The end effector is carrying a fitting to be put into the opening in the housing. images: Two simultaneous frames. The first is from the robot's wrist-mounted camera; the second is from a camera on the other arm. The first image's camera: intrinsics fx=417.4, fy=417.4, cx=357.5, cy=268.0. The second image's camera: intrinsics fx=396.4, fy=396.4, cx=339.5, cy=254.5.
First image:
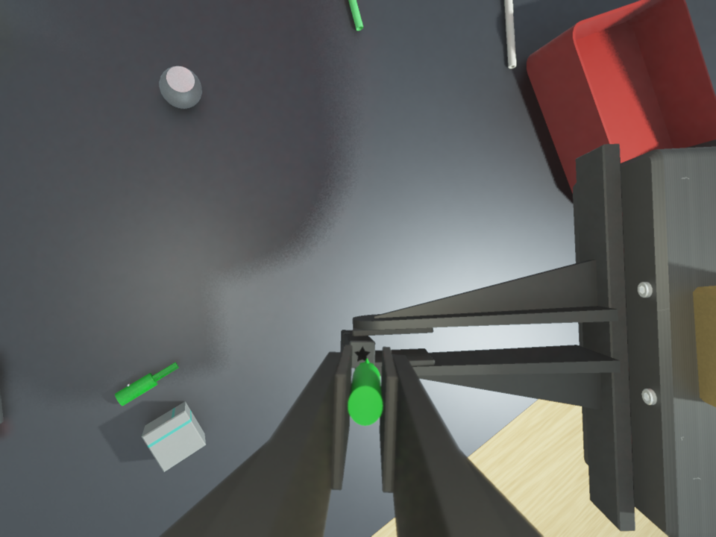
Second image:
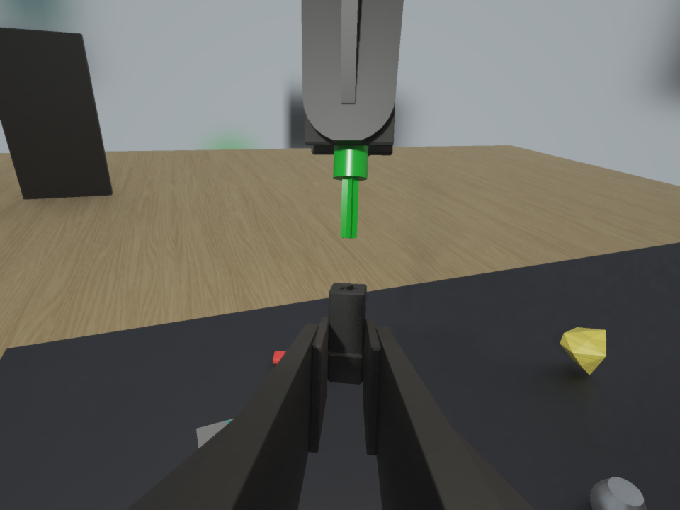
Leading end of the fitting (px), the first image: (366,365)
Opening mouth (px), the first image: (362,354)
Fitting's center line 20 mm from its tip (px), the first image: (366,385)
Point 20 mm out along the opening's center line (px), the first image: (374,370)
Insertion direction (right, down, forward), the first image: [-0.16, -0.01, 0.99]
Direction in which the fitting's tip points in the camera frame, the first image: [0.03, -0.01, 1.00]
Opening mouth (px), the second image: (348,287)
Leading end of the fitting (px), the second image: (348,238)
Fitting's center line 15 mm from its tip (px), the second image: (350,176)
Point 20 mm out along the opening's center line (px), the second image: (350,206)
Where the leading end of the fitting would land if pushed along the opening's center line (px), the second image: (346,286)
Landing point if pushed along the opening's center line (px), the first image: (359,356)
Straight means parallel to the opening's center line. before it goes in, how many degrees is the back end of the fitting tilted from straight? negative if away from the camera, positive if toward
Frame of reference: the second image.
-11°
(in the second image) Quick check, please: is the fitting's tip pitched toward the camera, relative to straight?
Yes
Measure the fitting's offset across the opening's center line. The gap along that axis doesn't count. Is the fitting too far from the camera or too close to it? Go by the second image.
Too far from the camera, by 0.8 mm.
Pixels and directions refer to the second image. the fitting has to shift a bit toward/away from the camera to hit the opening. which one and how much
toward, 0.8 mm
